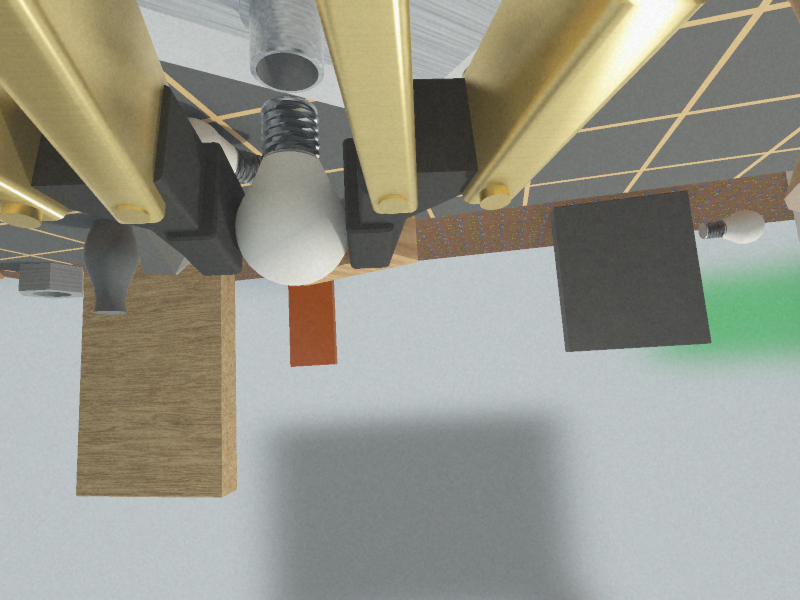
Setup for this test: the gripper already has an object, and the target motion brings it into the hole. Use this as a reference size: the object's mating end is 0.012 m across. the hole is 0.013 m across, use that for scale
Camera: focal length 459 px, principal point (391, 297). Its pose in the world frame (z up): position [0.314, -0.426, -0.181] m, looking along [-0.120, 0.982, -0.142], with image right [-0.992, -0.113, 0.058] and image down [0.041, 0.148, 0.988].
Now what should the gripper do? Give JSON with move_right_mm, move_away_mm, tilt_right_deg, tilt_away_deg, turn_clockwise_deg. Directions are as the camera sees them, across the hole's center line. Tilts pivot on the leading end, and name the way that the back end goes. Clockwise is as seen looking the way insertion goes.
{"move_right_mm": -0.2, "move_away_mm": 0.4, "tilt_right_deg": 0, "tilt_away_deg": 0, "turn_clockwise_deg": 0}

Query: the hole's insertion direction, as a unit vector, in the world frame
[0.00, 0.00, -1.00]

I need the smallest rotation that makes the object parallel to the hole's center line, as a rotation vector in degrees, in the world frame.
[0, 0, 0]
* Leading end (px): (289, 110)
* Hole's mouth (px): (287, 73)
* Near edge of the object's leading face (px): (289, 94)
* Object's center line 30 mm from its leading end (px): (294, 250)

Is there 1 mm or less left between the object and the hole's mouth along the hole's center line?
No
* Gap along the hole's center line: 8.7 mm
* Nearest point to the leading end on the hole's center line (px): (288, 111)
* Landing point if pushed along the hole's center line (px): (288, 72)
